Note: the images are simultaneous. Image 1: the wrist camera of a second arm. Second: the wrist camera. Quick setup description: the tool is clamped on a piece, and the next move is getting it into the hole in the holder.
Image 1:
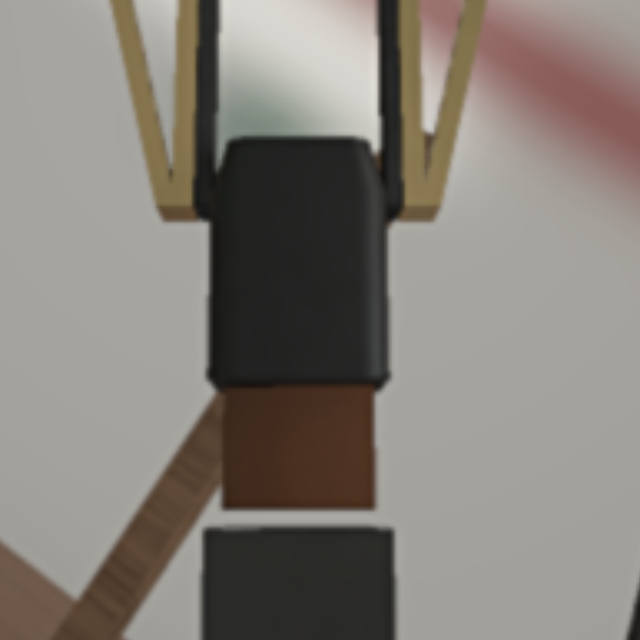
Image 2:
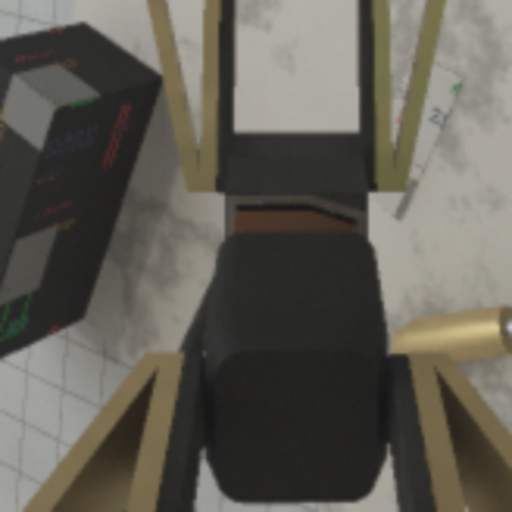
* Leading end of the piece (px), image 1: (298, 510)
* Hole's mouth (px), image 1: (298, 527)
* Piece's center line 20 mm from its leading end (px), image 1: (298, 307)
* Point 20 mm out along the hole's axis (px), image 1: (298, 322)
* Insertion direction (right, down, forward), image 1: [0.00, 0.94, -0.33]
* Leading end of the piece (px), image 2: (296, 261)
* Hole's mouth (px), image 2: (296, 255)
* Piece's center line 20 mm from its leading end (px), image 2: (296, 340)
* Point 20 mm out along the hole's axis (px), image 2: (296, 333)
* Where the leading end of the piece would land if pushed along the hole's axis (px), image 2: (296, 255)
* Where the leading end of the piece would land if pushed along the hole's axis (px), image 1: (298, 527)
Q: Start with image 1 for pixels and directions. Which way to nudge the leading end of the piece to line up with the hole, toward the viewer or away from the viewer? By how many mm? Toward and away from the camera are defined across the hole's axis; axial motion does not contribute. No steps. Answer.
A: 0.0 mm
